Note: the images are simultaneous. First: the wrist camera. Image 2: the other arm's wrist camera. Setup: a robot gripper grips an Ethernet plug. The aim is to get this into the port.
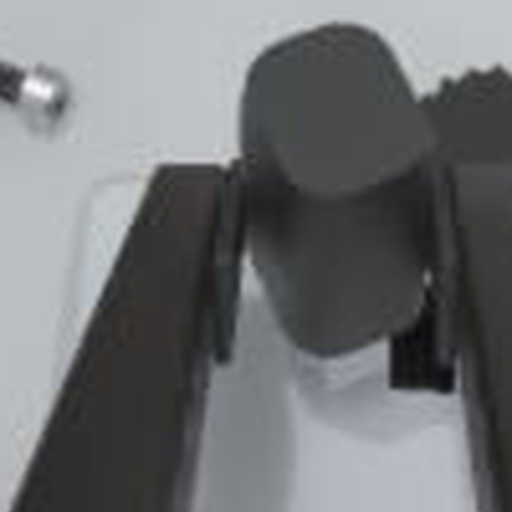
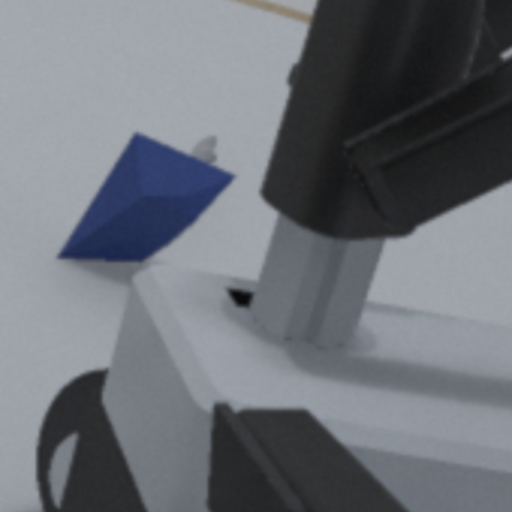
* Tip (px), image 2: (300, 326)

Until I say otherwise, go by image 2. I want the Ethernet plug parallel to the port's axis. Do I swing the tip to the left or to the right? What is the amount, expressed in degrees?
Right, 1°
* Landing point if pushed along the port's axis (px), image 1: (334, 335)
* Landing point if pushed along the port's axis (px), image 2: (298, 333)
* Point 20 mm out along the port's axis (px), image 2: (316, 155)
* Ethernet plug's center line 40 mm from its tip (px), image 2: (397, 18)
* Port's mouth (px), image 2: (275, 304)
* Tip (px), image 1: (335, 331)

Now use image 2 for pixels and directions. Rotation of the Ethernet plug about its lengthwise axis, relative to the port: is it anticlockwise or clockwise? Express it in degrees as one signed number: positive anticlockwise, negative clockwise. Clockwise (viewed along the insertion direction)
27
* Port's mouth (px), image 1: (424, 337)
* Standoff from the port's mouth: 1 mm

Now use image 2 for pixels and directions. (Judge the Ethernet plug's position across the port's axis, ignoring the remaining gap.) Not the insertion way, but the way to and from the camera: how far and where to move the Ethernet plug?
9 mm farther from the camera

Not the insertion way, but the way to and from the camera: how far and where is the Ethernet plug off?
9 mm too close to the camera
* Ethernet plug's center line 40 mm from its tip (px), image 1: (336, 140)
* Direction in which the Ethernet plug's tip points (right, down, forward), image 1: [-0.04, 0.59, 0.80]

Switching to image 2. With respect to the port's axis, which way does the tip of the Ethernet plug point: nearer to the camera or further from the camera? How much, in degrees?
Further, 4°

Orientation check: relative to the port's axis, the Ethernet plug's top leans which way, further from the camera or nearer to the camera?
Nearer

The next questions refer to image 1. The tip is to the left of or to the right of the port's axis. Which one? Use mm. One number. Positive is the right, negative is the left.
-9
